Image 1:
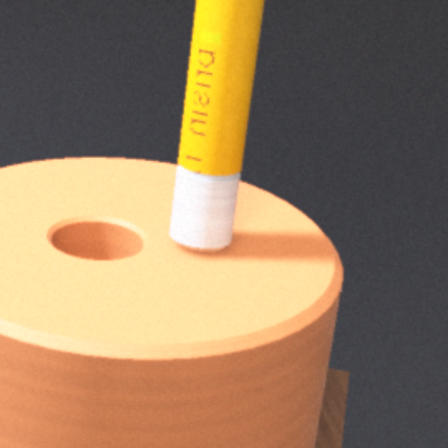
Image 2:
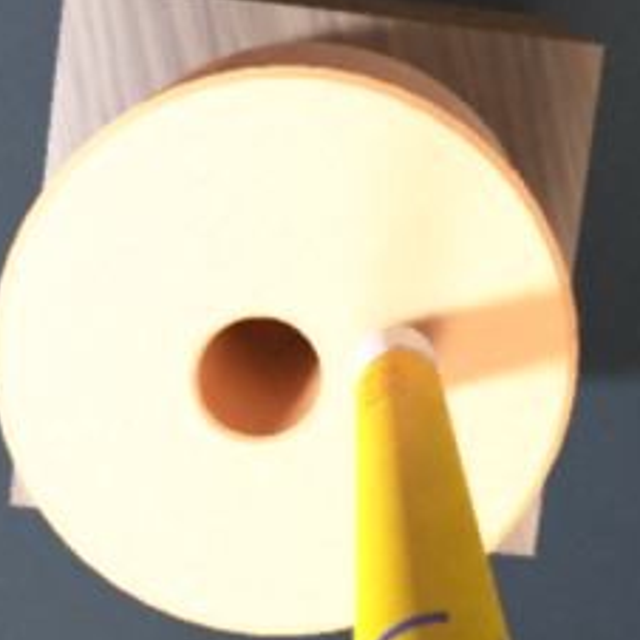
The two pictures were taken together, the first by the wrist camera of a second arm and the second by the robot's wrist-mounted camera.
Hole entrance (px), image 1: (97, 237)
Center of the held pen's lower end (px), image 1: (200, 242)
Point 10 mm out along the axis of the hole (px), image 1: (100, 180)
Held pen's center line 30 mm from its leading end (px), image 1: (222, 60)
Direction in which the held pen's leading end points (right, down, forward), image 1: [-0.06, 0.94, 0.33]
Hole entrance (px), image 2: (259, 378)
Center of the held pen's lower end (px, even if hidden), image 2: (395, 363)
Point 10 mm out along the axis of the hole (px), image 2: (251, 406)
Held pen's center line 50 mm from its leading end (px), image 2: (413, 503)
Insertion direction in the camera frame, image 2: [-0.06, -0.09, 0.99]
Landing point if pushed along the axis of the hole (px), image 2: (395, 362)
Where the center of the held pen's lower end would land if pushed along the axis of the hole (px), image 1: (199, 244)
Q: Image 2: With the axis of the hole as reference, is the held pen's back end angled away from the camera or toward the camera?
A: Toward
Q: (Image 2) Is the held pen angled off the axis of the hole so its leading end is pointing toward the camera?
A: No
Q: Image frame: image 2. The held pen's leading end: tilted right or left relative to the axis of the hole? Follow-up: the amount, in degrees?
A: Left, 1 degree
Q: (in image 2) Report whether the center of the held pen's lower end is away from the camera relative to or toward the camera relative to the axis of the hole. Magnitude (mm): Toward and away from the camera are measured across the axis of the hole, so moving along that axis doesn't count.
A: Toward, 4 mm
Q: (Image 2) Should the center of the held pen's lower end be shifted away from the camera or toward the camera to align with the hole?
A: Away
